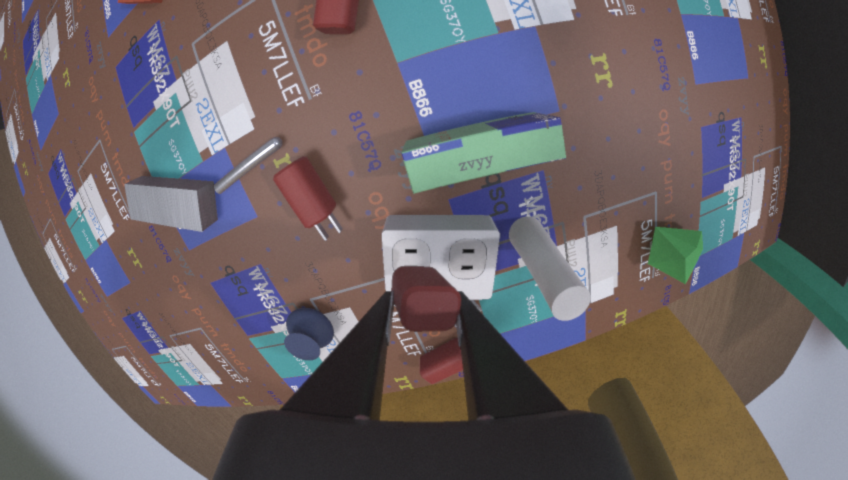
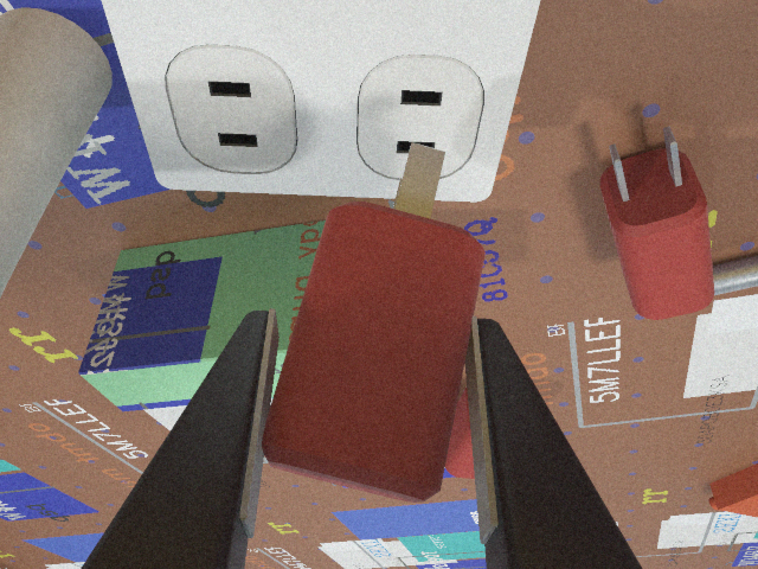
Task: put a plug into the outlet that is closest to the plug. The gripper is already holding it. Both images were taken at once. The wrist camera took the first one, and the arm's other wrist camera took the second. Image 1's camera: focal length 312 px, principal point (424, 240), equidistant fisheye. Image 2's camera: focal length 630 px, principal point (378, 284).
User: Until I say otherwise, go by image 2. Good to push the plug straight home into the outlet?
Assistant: Not yet. Tilt the plug's back end 14 deg right and 16 deg closer to the camera, pivoting on its tip. Roll it 7 deg counterclockwise, as seen from its back end. Move the plug 3.1 mm farther from the camera. Then guide it straight in.
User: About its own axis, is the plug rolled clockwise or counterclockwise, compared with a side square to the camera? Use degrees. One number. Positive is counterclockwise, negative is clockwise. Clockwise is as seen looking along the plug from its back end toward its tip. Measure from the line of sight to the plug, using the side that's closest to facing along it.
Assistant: -3
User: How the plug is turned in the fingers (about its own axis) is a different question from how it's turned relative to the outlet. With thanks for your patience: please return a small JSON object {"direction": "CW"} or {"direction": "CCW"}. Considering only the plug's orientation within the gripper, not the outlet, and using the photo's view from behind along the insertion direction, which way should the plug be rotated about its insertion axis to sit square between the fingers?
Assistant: {"direction": "CCW"}
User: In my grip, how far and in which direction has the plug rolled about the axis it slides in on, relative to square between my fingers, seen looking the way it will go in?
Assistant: 5° clockwise
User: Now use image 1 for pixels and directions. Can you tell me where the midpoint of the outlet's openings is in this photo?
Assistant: (411, 259)
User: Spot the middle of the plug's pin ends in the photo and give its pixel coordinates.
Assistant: (410, 277)
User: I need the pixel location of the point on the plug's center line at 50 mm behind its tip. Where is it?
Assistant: (427, 304)
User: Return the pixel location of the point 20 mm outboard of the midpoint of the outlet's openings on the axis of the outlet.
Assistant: (410, 275)
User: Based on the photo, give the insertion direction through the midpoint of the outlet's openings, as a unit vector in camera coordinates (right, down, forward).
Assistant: [0.00, -0.44, 0.90]
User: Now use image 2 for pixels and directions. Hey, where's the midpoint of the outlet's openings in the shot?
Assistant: (418, 124)
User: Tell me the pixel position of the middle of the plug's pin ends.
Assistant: (421, 166)
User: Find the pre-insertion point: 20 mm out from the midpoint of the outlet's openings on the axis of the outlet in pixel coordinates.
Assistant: (421, 190)
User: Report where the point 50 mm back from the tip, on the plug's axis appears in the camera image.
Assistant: (357, 427)
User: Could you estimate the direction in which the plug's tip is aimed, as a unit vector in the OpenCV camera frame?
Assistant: [0.23, -0.91, 0.36]
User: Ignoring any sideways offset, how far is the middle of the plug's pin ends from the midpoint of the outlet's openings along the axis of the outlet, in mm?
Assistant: 16.7 mm
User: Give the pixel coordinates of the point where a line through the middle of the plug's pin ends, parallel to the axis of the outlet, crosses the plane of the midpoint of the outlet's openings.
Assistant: (419, 111)
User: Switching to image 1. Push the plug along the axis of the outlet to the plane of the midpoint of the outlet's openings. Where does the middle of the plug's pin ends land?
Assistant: (411, 263)
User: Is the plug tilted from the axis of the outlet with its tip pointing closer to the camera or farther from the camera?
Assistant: Farther
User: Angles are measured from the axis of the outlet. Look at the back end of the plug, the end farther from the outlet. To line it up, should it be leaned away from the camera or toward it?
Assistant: Away
